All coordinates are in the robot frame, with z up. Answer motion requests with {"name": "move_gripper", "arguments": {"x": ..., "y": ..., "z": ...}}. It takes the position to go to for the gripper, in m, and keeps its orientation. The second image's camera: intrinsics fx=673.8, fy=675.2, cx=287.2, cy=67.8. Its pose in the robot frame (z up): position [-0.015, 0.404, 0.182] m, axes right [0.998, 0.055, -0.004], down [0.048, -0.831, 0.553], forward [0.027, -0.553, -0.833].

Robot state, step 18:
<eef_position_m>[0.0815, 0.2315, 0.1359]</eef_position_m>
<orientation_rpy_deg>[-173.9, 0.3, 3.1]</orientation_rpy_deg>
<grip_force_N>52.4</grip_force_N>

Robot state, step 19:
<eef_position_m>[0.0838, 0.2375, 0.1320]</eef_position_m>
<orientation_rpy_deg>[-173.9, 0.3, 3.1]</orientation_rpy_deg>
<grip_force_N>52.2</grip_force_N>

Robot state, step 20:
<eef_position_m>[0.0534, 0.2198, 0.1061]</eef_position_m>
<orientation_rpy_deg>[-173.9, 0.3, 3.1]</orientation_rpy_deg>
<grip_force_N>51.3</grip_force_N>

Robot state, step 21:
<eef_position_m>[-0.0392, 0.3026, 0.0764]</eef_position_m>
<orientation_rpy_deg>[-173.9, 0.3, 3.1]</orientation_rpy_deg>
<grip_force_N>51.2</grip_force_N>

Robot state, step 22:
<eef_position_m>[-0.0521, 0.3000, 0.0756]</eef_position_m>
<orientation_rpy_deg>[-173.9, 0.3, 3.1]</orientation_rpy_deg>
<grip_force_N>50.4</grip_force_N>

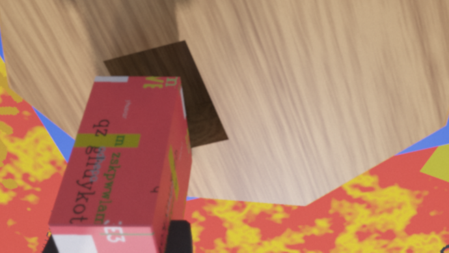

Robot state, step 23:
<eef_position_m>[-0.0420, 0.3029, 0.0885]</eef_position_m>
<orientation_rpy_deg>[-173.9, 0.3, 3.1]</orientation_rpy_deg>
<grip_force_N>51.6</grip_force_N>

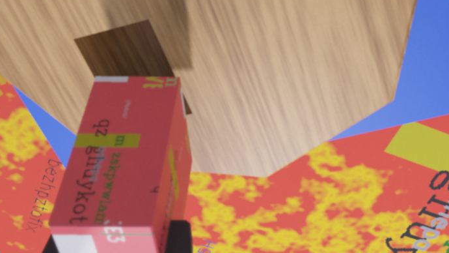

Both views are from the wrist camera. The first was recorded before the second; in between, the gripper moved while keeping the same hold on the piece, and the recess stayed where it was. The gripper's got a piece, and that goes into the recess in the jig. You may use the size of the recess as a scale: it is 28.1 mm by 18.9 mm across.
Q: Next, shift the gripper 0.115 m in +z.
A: {"name": "move_gripper", "arguments": {"x": -0.0420, "y": 0.3029, "z": 0.2035}}

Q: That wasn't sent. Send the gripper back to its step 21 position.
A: {"name": "move_gripper", "arguments": {"x": -0.0392, "y": 0.3026, "z": 0.0764}}

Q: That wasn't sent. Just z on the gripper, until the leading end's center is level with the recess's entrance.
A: {"name": "move_gripper", "arguments": {"x": -0.0420, "y": 0.3029, "z": 0.0734}}
